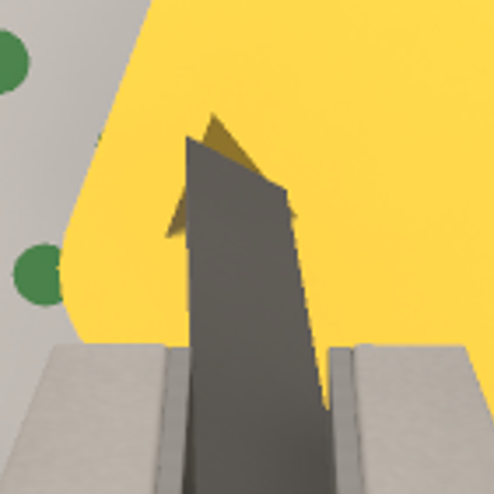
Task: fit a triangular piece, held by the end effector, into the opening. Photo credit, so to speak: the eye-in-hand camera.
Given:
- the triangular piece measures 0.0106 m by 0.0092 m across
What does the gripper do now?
Tilt the triangular piece's back end 11 degrees toward the top of the picture, pivoting on its tip. Roll it 21 degrees clockwise, as seen from its back end. Move the triangular piece 0.5 mm right and 1.4 mm toward the bottom of the picture. Then push it straight in.
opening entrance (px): [225, 189]
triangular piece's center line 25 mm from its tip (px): [228, 297]
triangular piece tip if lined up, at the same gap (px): [225, 203]
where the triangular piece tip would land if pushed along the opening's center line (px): [219, 176]
